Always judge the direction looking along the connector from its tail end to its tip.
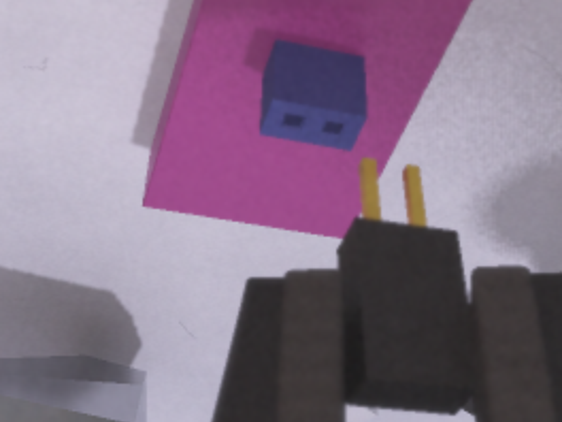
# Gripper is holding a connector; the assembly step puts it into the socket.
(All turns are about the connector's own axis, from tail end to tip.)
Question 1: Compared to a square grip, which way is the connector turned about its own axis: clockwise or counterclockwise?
Clockwise
